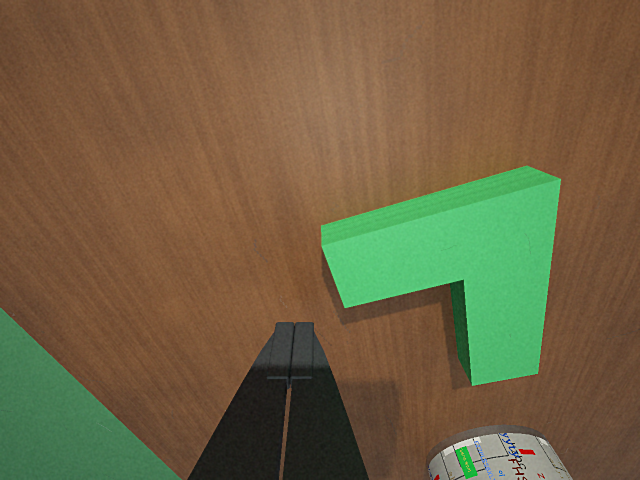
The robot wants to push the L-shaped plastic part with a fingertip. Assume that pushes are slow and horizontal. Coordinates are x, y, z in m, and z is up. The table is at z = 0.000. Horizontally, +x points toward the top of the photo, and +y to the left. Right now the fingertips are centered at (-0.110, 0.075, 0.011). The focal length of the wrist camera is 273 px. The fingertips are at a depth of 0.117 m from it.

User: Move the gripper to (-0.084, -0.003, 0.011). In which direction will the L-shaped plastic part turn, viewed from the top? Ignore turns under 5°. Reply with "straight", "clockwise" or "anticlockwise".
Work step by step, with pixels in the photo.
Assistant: The push goes from (295, 327) to (493, 278).
In the photo, it goes mostly right.
The center of mass is at (464, 281). Projected to the push's height, it's at (467, 286).
The push's line passes through the center of mass.
Pushing right, through the center of mass, slides it with almost no turn.
Answer: straight
